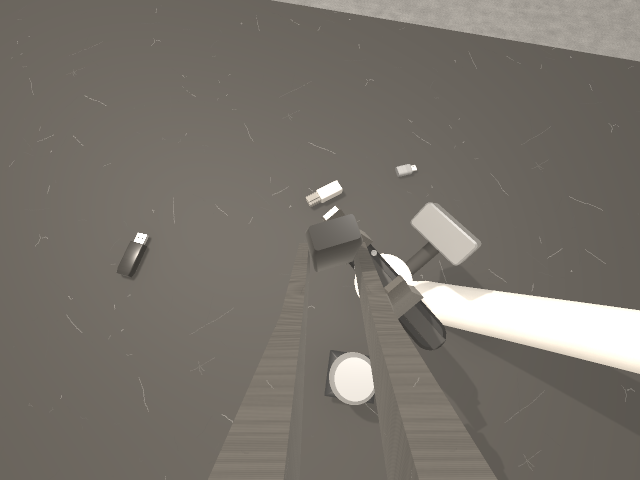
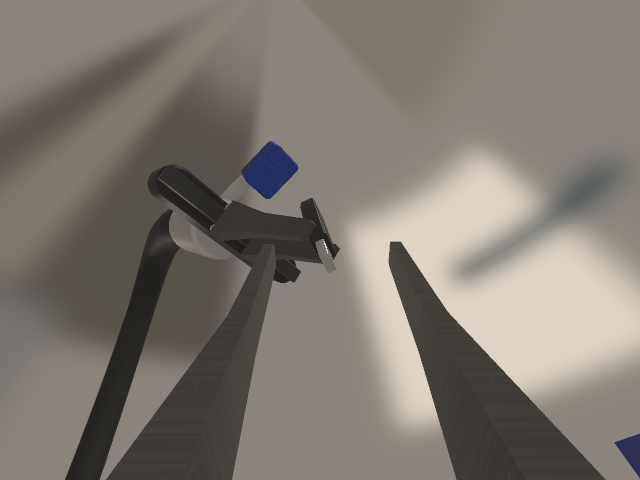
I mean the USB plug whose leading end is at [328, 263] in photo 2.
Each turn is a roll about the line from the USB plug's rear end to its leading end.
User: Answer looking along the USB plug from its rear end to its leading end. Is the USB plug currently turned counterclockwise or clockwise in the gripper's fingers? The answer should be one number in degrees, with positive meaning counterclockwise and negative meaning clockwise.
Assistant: +16
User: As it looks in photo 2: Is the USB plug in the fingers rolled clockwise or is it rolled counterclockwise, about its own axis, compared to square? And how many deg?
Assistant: Clockwise, 16°
